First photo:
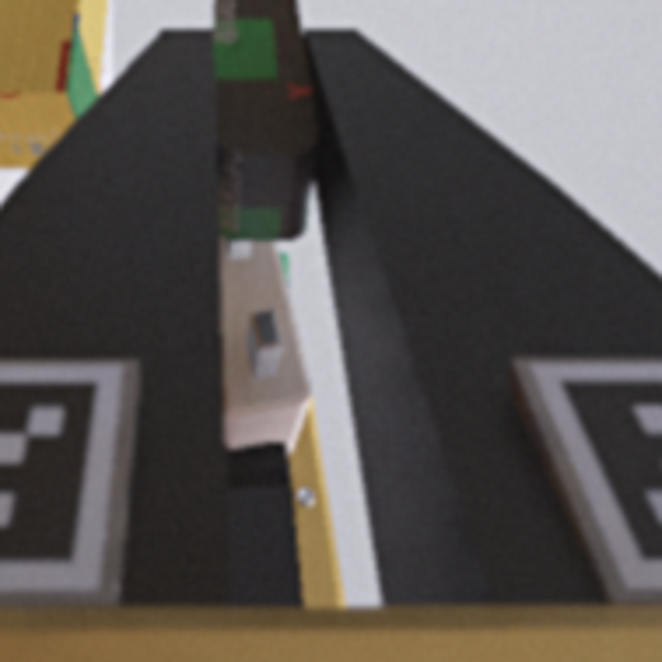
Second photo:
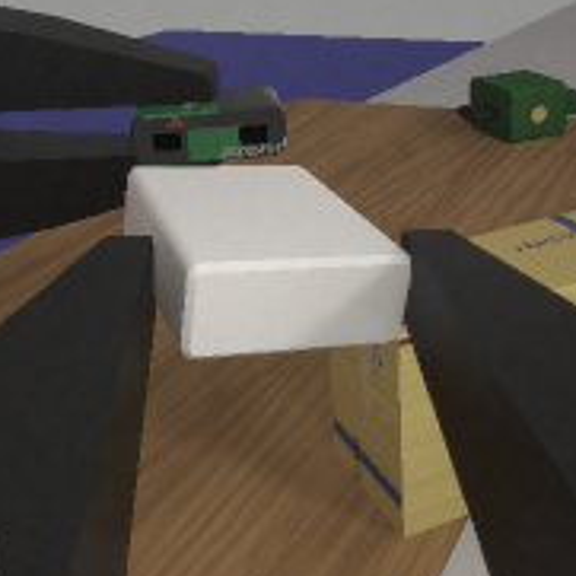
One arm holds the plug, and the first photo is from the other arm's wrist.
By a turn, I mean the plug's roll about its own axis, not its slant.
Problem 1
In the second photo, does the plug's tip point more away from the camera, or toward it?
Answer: away
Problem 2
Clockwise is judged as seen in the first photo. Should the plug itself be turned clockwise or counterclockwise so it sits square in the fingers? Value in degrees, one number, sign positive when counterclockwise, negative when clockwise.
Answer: -7
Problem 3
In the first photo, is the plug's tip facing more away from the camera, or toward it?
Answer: toward
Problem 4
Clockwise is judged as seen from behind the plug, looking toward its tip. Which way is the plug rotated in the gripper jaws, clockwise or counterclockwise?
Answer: clockwise
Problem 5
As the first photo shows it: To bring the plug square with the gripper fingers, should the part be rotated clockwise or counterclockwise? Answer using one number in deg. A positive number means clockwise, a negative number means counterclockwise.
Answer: +7
